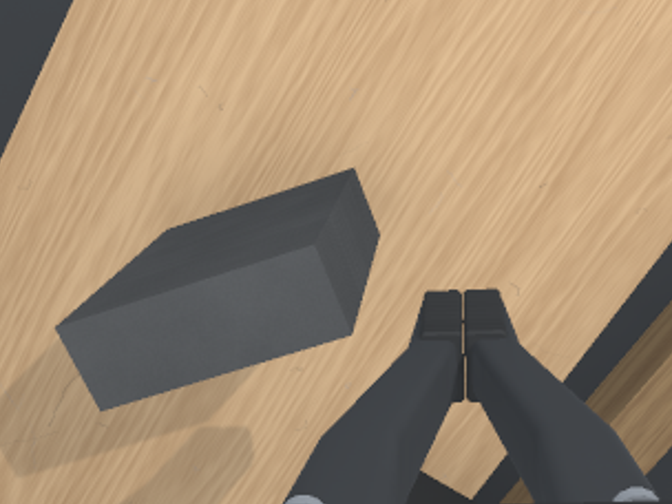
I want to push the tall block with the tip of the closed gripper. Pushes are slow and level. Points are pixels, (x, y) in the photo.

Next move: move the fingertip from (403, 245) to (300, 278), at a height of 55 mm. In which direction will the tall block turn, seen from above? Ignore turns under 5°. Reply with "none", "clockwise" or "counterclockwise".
none
